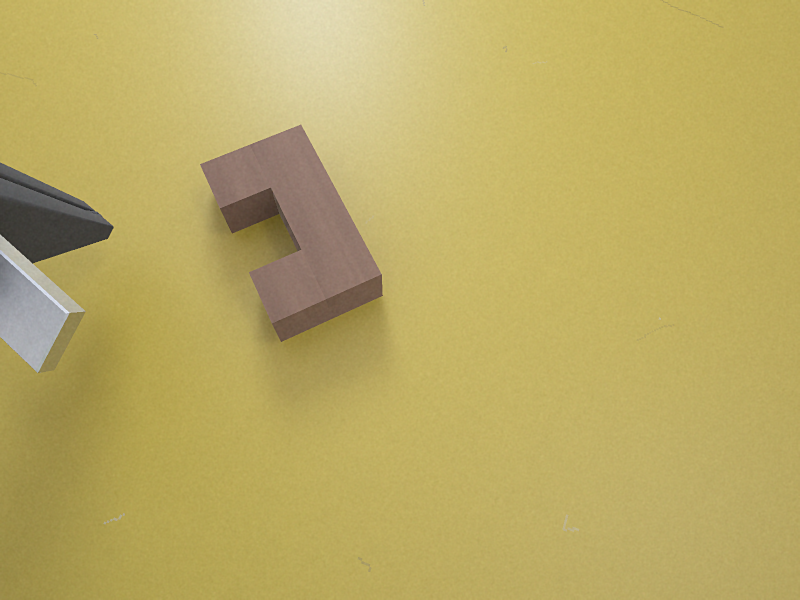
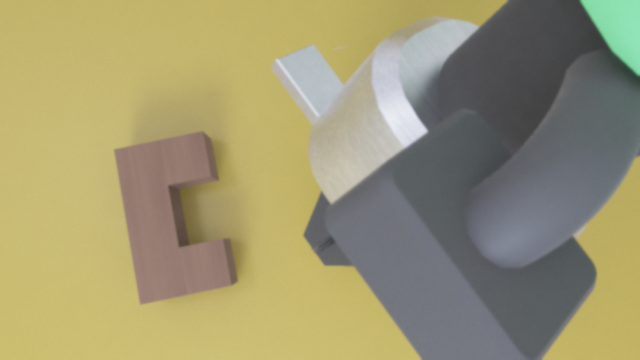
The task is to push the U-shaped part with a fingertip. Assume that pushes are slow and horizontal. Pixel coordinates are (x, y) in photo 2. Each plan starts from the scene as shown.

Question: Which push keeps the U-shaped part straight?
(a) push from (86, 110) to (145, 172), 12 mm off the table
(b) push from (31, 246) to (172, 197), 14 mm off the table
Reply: (a)

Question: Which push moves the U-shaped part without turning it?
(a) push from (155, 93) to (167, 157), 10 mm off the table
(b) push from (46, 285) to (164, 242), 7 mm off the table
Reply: (a)

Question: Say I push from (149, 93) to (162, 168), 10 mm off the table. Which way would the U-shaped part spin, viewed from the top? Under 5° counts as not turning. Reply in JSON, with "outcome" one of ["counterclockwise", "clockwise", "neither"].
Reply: {"outcome": "neither"}

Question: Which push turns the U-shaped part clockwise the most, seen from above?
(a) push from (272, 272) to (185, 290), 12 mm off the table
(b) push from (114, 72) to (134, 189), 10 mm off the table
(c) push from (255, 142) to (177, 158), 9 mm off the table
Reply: (a)
